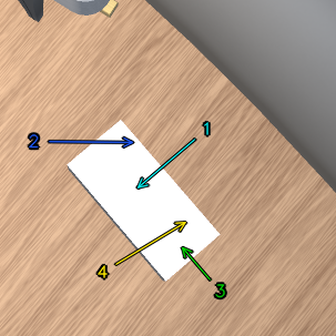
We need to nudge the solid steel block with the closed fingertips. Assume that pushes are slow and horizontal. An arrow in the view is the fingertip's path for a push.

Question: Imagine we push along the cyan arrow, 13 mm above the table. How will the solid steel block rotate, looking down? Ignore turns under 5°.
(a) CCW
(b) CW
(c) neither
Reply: a
